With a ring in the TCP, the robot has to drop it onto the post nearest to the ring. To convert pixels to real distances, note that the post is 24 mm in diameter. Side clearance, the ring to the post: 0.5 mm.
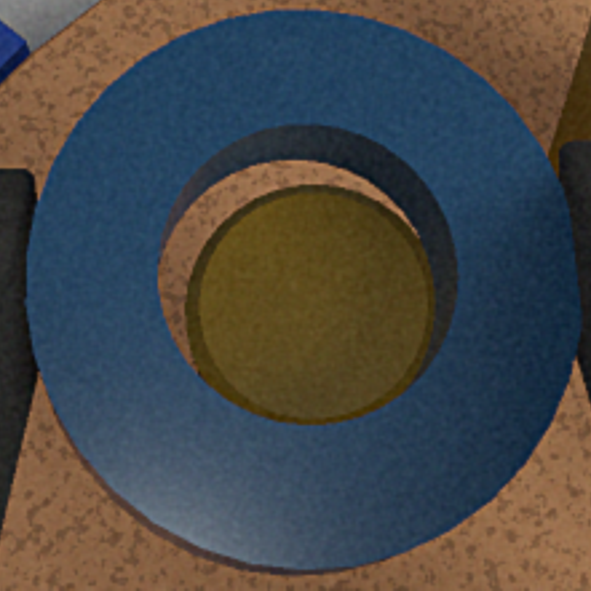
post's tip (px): (313, 302)
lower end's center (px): (296, 296)
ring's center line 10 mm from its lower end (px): (308, 271)
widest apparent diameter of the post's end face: 228 px
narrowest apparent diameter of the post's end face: 223 px
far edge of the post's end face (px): (306, 193)
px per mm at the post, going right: 10.9
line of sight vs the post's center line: 16 degrees
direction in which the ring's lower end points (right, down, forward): [-0.11, 0.42, 0.90]
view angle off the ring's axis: 13 degrees
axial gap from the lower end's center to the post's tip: 5 mm
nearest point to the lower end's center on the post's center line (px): (312, 285)
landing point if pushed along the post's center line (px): (297, 313)

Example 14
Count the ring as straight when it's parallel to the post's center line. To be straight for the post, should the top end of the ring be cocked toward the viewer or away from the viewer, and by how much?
Away from the viewer, 5°

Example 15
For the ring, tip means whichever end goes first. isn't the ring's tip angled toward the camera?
no

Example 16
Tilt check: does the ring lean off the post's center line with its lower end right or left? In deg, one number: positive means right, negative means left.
-7

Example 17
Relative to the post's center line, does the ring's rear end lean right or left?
right

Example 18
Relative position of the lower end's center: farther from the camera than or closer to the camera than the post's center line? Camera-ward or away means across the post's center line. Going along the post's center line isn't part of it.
closer
